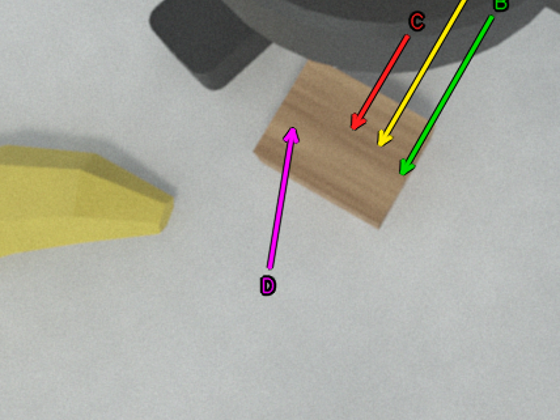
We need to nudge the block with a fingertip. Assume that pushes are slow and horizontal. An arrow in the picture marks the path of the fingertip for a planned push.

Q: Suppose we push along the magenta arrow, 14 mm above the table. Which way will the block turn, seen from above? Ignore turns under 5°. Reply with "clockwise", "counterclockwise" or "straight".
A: clockwise

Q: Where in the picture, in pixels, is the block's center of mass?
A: (345, 144)

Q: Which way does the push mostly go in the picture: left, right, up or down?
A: up

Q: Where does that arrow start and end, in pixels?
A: From (269, 267) to (292, 130)
